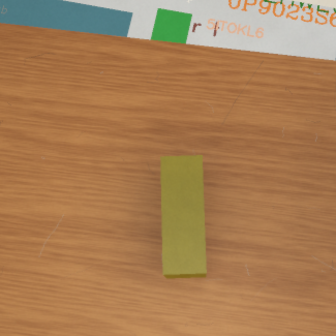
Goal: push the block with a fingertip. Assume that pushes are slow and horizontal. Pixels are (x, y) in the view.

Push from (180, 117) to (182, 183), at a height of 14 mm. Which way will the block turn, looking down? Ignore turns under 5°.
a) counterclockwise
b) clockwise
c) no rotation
c
